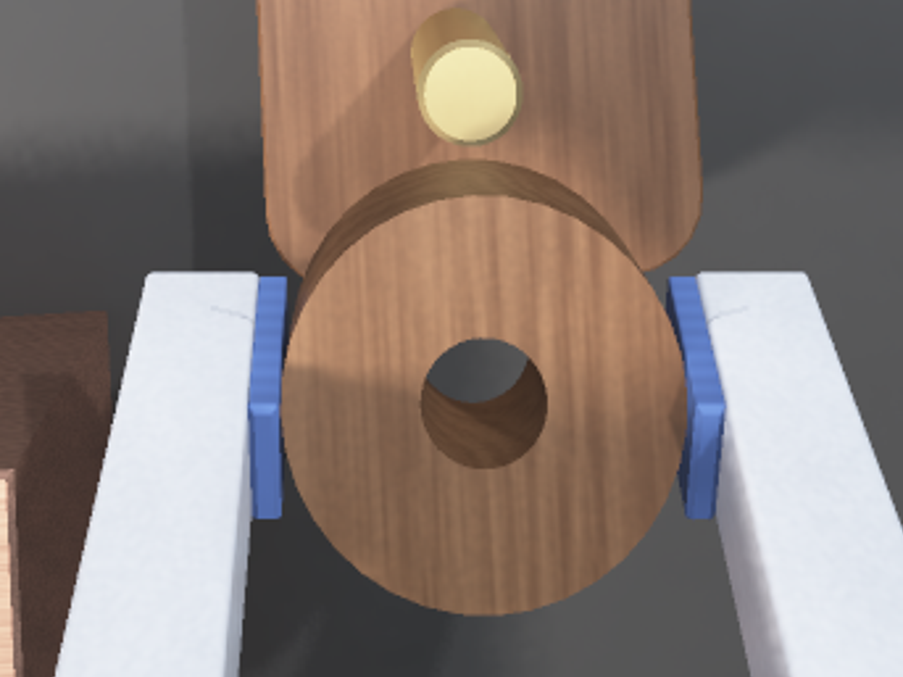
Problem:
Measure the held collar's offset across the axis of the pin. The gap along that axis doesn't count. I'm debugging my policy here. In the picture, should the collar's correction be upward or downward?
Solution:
Upward
